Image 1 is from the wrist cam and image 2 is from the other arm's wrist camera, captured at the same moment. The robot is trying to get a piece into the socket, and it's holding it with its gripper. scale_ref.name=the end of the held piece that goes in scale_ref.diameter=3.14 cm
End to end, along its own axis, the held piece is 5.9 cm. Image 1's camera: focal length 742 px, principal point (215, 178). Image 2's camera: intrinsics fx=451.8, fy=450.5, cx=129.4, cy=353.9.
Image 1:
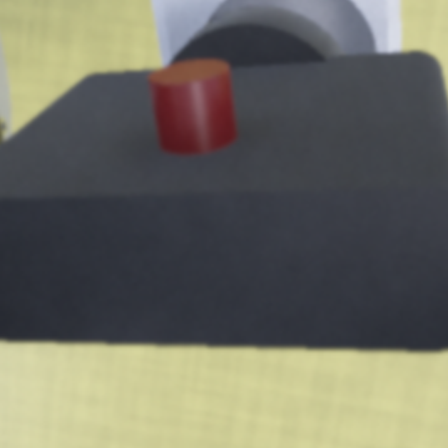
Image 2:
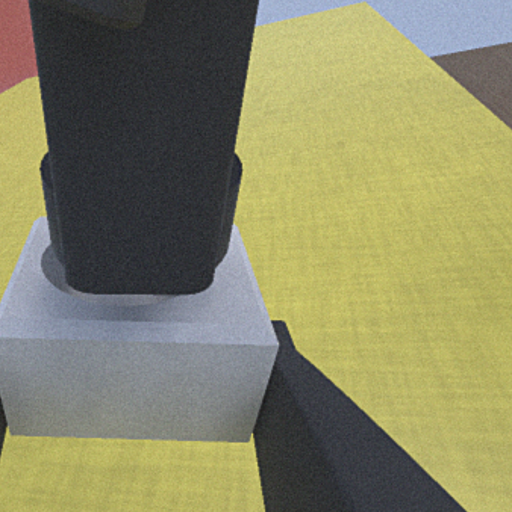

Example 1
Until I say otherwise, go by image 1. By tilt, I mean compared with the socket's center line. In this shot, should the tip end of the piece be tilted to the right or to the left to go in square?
It should be tilted to the left.
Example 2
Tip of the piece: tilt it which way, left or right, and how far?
6° to the left
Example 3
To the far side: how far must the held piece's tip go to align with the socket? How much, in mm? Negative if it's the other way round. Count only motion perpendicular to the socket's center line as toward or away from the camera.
-3.7
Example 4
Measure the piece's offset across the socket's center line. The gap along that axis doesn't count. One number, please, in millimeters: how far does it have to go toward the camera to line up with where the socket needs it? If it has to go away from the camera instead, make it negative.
+3.7 mm
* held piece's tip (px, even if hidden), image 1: (263, 95)
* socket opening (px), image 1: (285, 67)
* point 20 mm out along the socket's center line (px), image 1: (282, 105)
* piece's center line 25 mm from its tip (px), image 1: (237, 150)
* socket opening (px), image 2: (123, 258)
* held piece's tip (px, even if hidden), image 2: (139, 242)
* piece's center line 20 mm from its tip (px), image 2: (141, 124)
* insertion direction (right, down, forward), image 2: [-0.02, 0.75, 0.66]
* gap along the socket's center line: 5.6 mm
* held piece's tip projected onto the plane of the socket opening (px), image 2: (138, 269)
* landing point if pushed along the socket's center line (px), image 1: (265, 84)
